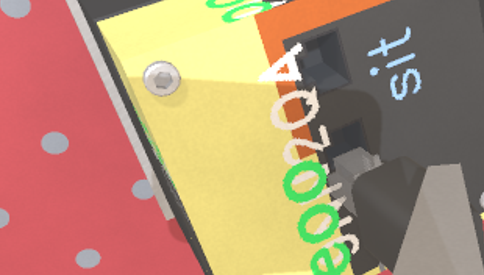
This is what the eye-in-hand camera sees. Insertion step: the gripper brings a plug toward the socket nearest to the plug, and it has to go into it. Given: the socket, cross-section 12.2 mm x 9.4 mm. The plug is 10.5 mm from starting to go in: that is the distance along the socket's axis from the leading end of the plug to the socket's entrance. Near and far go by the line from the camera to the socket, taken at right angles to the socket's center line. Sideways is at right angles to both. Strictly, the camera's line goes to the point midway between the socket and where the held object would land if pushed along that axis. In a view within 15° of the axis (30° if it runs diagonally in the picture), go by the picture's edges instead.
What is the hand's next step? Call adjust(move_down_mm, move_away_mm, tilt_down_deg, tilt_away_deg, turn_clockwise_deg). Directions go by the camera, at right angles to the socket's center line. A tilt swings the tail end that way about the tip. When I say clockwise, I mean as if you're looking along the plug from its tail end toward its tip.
adjust(-4.1, 2.5, 4, -2, -3)
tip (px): (351,175)
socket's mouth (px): (351,149)
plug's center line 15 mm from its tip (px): (386,203)
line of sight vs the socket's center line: 34°
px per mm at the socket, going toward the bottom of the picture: 4.4
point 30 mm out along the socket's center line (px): (414,207)
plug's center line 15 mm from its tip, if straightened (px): (382,205)
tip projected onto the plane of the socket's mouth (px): (332,156)
